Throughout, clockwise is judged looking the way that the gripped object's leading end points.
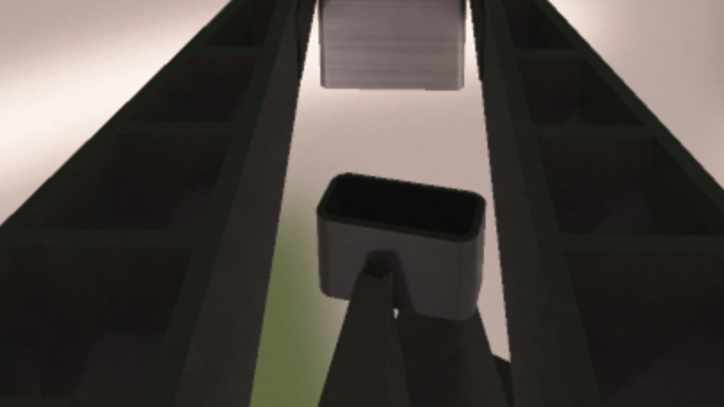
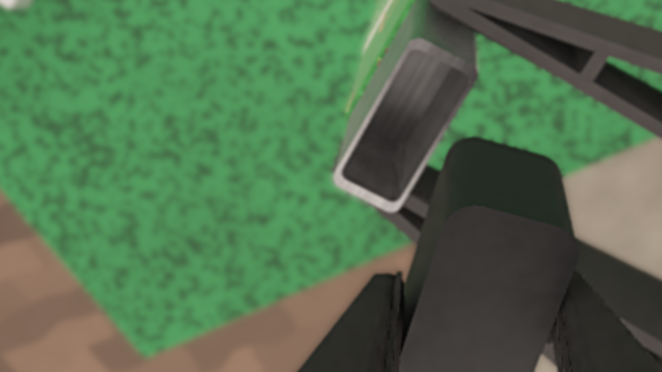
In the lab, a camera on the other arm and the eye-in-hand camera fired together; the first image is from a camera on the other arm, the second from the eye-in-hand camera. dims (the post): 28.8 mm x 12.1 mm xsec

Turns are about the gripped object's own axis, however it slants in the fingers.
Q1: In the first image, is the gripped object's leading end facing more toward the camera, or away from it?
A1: toward
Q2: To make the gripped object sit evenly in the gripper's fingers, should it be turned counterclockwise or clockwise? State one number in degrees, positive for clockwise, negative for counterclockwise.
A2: -18.2
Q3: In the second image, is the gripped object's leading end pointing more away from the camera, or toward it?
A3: away
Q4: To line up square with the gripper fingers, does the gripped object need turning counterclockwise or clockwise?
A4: counterclockwise
